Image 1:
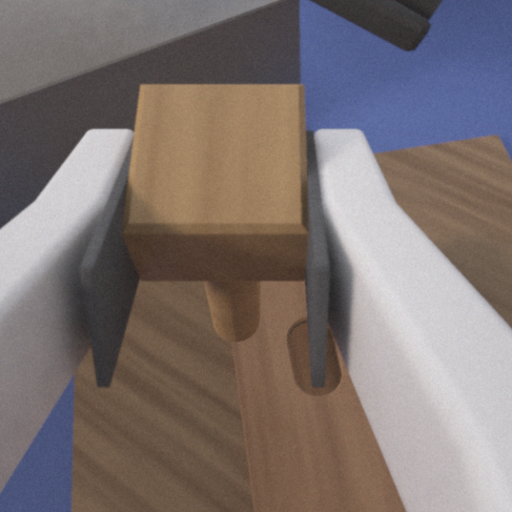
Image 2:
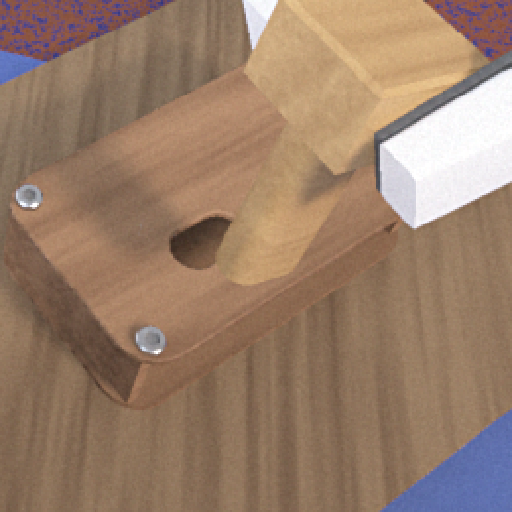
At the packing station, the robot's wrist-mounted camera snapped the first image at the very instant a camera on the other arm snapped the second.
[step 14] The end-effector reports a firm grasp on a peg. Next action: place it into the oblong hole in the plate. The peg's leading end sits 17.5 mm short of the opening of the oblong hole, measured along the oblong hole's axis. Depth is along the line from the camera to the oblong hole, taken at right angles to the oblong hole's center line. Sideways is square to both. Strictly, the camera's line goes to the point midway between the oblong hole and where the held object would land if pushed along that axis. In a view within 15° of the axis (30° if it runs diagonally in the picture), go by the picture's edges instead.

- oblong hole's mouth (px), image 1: (314, 355)
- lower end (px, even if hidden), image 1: (237, 300)
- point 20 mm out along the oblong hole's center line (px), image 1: (314, 311)
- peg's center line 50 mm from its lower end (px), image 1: (222, 183)
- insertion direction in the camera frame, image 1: [0.04, 0.67, 0.74]
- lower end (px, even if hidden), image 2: (255, 260)
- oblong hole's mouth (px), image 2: (208, 239)
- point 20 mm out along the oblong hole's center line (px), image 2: (229, 184)
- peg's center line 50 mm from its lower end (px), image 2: (364, 71)
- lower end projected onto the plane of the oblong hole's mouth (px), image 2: (234, 306)
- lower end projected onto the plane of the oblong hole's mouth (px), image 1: (243, 339)

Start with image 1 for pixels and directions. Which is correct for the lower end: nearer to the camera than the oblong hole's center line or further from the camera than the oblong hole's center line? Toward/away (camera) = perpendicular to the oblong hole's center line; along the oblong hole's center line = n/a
further

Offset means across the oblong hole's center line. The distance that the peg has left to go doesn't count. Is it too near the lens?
No

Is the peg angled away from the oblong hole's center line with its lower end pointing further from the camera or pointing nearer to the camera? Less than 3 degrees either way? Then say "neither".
further

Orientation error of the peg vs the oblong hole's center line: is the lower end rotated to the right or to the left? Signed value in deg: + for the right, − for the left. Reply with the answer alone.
-2

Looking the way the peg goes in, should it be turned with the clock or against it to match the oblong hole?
Against it

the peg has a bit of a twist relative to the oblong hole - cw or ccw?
cw
